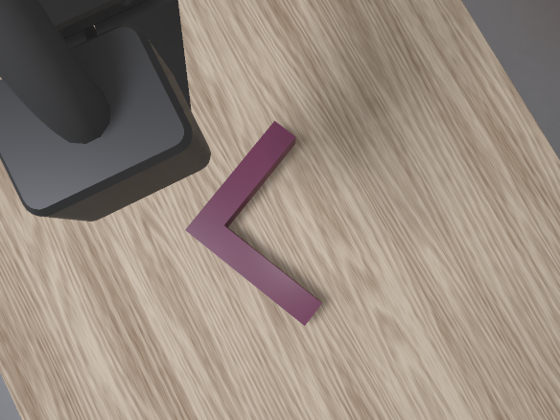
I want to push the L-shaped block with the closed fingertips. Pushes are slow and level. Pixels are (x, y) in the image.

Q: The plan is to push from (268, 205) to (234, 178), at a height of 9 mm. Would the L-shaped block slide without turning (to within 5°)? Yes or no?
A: No
